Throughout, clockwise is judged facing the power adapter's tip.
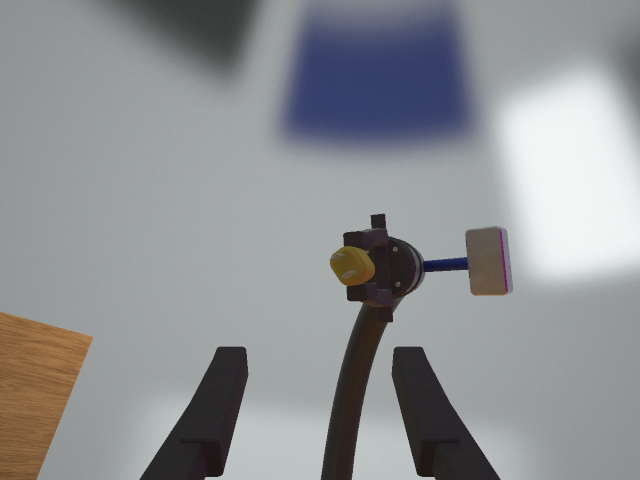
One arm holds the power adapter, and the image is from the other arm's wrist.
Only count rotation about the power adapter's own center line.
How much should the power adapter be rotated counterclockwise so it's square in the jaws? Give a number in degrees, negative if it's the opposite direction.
-31
